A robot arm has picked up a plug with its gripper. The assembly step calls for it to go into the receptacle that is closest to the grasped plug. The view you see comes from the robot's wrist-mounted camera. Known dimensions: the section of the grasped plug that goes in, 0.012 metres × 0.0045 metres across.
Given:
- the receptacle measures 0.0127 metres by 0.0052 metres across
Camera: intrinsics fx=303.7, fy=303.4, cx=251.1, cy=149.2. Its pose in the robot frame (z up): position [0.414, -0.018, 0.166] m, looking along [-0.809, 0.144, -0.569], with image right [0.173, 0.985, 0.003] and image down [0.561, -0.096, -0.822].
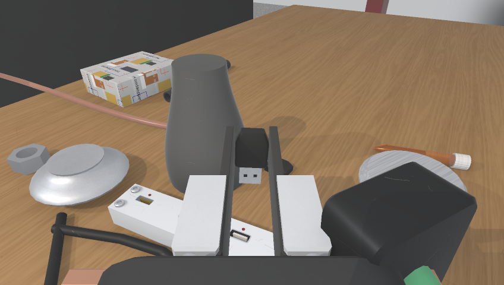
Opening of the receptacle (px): [239, 235]
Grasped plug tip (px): [249, 181]
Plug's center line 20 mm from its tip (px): [251, 151]
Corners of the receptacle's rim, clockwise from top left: [232, 229], [250, 236], [247, 242], [228, 235]
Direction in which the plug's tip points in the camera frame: [-0.05, 0.84, 0.55]
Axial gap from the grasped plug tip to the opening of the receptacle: 38.6 mm
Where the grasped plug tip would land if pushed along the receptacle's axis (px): [249, 227]

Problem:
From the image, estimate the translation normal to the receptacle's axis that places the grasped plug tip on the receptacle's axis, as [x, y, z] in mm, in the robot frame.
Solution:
[5.1, -7.3, 0.0]

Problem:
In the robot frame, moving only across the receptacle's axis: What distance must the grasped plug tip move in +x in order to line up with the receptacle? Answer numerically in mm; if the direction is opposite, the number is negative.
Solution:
5.1

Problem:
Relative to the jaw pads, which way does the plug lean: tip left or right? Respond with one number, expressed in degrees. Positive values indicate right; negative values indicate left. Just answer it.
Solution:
-2.9

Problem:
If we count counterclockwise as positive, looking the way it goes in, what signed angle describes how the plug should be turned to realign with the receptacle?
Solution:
-24.7°

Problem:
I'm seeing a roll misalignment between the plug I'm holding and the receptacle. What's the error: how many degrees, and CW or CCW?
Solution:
24.7° CCW

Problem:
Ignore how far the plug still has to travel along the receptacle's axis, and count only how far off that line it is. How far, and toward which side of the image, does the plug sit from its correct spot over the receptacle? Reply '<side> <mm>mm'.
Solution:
right 6.5mm

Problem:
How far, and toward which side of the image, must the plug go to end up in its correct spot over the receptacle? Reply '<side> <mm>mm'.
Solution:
left 6.5mm

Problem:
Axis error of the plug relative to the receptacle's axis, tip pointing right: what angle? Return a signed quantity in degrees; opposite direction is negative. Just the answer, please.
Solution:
-2.8

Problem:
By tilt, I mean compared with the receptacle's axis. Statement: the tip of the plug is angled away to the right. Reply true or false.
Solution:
false

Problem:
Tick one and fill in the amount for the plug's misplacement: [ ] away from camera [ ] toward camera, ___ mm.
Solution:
Away from camera, 6.1 mm

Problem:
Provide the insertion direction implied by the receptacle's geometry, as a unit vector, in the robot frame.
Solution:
[0.00, 0.00, -1.00]

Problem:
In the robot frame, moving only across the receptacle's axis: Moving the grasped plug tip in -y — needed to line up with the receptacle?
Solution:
Yes
